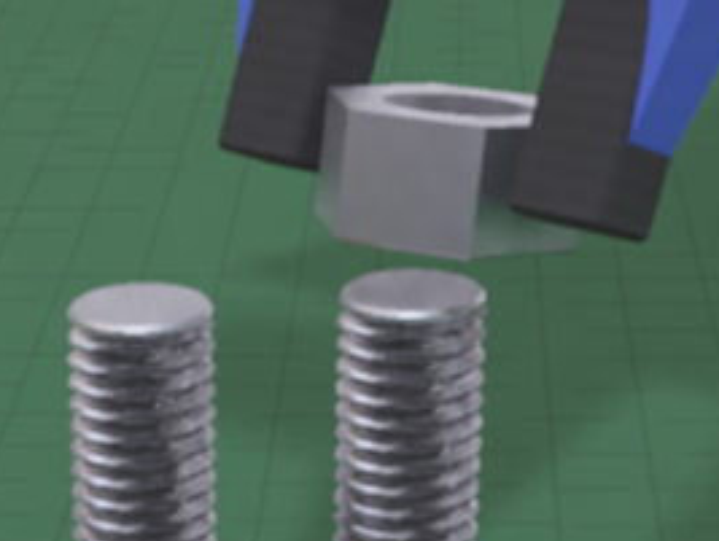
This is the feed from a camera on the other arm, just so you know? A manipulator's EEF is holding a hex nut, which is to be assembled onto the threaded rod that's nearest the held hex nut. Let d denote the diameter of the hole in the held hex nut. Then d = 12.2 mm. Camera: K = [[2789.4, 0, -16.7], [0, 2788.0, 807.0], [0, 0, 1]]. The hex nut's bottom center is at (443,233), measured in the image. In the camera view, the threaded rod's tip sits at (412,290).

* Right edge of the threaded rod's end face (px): (485,290)
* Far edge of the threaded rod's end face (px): (413,268)
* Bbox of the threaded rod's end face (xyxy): [340, 268, 484, 313]
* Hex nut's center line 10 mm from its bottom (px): (458,106)
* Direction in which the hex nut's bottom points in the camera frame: [-0.06, 0.92, 0.38]
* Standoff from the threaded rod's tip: 3.8 mm
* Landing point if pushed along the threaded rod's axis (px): (441,279)

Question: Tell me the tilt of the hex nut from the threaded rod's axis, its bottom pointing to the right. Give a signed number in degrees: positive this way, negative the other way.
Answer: -4.8

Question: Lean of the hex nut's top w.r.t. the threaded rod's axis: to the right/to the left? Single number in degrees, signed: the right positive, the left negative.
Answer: 4.8

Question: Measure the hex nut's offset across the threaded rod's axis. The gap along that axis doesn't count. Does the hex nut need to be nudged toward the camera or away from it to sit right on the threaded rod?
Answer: Toward it

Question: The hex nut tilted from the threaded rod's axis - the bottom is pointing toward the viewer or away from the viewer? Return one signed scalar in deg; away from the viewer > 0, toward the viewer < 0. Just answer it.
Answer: -6.6

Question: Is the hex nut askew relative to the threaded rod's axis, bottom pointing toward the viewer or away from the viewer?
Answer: Toward
